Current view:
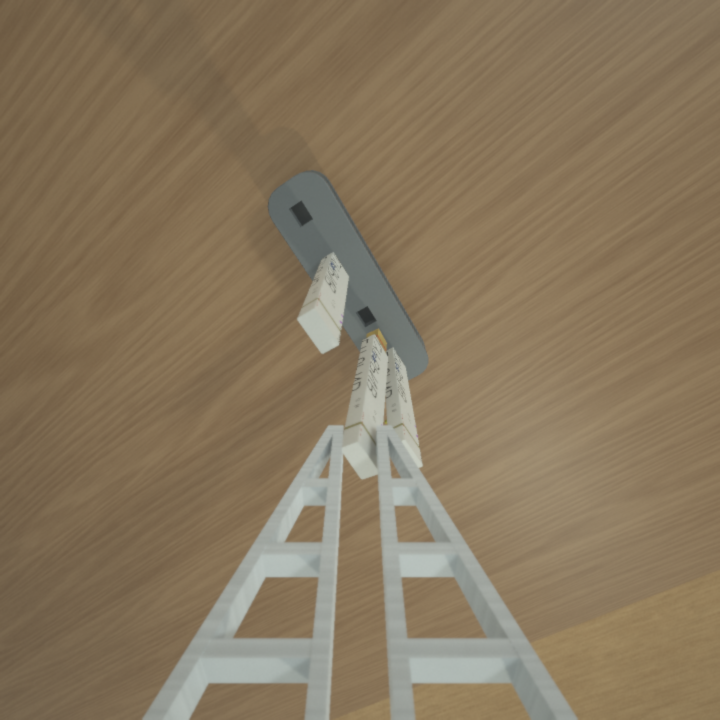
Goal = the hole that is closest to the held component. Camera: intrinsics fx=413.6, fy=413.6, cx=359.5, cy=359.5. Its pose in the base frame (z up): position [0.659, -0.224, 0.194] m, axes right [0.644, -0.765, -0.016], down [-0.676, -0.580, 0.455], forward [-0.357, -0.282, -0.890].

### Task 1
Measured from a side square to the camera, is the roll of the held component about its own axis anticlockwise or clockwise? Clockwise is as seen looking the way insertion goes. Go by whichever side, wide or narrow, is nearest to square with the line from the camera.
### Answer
Anticlockwise

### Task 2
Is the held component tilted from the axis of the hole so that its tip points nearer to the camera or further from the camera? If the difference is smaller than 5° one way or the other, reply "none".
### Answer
none

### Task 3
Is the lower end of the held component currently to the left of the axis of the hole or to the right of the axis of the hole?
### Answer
Right

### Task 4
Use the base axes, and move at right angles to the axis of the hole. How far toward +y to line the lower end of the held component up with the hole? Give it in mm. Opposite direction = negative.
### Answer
9.1

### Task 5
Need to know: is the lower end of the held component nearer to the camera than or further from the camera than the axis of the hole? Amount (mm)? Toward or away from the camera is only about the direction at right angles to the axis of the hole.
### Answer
Further, 8.4 mm

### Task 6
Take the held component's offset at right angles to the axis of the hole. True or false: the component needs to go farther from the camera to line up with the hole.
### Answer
False

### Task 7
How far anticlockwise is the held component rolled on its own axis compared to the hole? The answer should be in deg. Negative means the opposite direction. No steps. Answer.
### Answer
-3

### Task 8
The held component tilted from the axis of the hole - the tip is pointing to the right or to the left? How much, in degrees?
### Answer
Right, 5°

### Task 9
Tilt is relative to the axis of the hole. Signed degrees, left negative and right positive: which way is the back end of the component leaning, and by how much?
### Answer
-5°

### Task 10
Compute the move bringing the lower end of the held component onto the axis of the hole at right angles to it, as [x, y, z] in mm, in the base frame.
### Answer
[3.1, 9.1, 0.0]

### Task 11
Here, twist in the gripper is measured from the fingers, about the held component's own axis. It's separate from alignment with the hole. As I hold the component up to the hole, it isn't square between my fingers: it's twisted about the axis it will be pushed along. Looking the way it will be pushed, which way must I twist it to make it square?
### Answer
Clockwise

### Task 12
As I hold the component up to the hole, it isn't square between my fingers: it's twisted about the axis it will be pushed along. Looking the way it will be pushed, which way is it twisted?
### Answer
Counterclockwise

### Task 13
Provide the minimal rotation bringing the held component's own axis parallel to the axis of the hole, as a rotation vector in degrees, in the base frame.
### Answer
[2, 4, 0]
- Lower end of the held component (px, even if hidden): x=376, y=337
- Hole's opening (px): x=366, y=316
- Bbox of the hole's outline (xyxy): [355, 305, 376, 327]
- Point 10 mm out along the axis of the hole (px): x=366, y=325
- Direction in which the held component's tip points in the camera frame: [0.09, -0.48, 0.87]
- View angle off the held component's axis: 26°
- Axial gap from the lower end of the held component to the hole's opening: 5.4 mm
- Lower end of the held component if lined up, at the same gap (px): x=366, y=321
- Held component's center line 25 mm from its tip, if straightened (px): x=378, y=363
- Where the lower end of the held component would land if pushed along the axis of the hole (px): x=376, y=333
